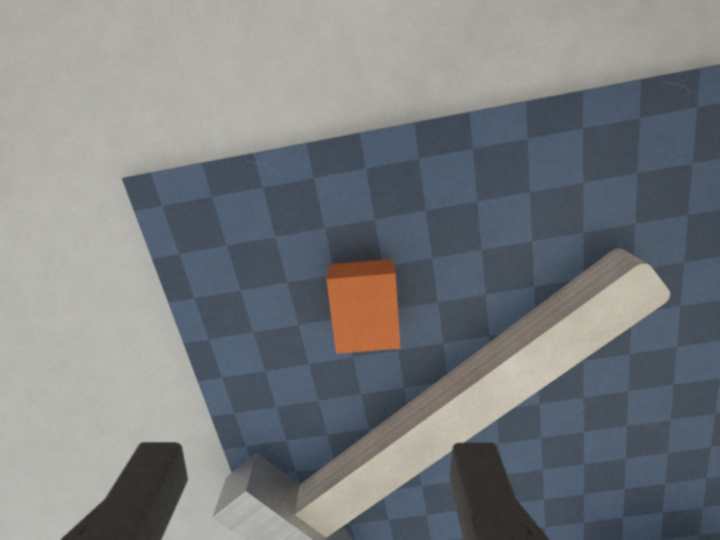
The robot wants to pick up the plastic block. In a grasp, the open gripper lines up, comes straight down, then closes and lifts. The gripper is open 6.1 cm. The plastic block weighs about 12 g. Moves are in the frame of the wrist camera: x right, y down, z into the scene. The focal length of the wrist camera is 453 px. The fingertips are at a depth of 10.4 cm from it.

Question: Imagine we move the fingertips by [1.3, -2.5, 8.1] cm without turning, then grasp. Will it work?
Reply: Yes
